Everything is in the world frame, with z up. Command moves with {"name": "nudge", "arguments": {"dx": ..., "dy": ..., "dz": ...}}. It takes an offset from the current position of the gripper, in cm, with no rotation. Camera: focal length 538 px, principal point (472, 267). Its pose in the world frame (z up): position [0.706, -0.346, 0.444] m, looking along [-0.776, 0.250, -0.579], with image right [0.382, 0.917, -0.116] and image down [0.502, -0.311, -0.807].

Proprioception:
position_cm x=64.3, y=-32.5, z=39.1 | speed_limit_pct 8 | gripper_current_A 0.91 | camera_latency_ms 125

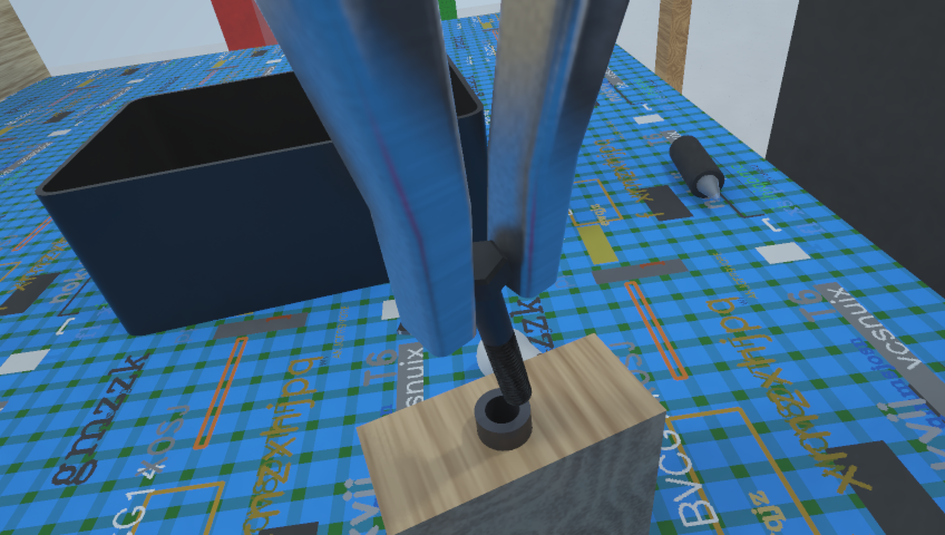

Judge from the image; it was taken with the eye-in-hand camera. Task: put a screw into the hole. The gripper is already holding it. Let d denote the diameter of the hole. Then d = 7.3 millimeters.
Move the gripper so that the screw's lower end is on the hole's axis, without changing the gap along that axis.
{"name": "nudge", "arguments": {"dx": -0.3, "dy": -0.3, "dz": 0.0}}

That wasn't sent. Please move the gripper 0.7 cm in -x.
{"name": "nudge", "arguments": {"dx": -0.7, "dy": 0.0, "dz": 0.0}}
